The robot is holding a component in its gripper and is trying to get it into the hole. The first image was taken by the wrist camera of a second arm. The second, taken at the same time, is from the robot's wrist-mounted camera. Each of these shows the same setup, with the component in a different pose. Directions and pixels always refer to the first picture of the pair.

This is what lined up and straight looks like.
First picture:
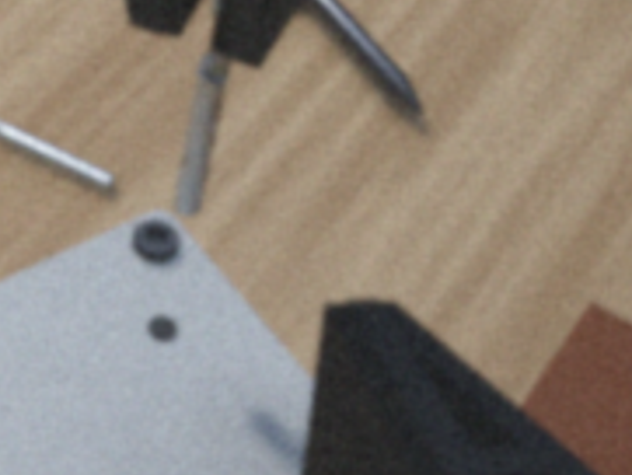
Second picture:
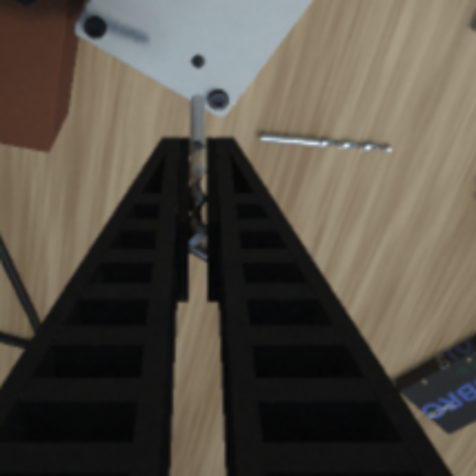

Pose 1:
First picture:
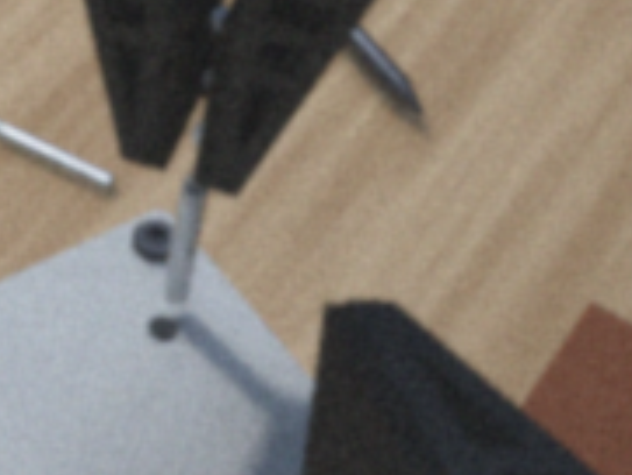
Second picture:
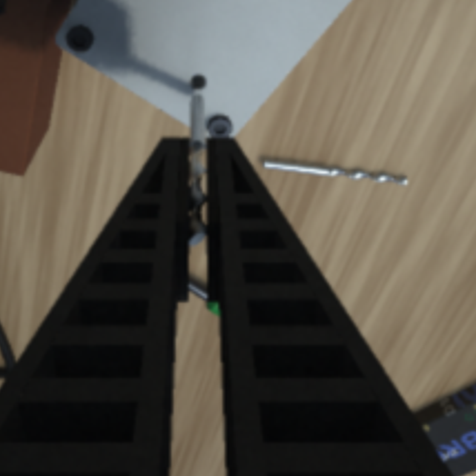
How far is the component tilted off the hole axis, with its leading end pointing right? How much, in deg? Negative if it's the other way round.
1
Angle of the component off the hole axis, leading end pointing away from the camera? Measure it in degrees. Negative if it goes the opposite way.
1
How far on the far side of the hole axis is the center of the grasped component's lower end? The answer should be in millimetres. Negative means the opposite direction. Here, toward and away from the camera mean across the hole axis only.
3.2
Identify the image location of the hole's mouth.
[163, 328]
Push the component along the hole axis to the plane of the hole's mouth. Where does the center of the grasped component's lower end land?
[172, 310]
